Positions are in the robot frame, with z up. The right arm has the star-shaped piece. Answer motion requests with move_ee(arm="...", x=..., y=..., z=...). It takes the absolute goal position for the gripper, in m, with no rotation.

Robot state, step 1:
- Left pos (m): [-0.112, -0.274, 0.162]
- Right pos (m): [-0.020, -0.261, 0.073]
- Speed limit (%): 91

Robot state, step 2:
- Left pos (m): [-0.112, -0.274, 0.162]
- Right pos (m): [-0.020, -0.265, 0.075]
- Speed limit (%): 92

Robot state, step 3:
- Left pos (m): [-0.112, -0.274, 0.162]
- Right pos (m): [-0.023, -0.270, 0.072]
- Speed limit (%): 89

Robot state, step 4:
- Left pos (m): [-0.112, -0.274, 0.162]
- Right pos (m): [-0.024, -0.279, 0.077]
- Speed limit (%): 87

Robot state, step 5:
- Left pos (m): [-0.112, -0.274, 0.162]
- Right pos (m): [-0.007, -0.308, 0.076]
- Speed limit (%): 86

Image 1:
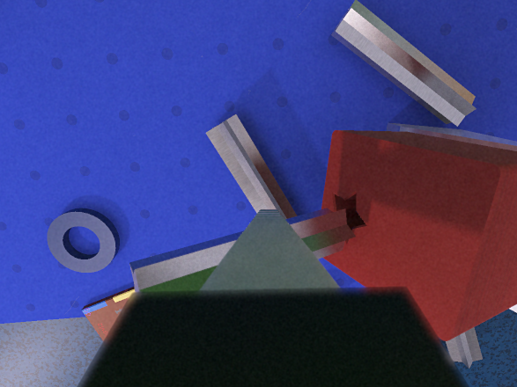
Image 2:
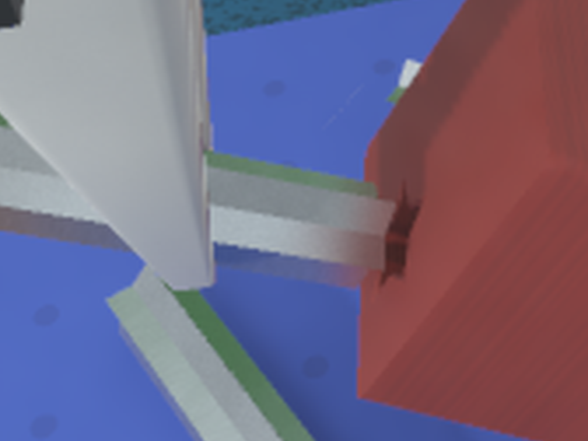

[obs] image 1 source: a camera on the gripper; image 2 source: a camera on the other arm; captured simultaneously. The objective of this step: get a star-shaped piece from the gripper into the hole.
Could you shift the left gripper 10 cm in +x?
move_ee(arm="left", x=-0.012, y=-0.274, z=0.162)

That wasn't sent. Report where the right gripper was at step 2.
[-0.020, -0.265, 0.075]
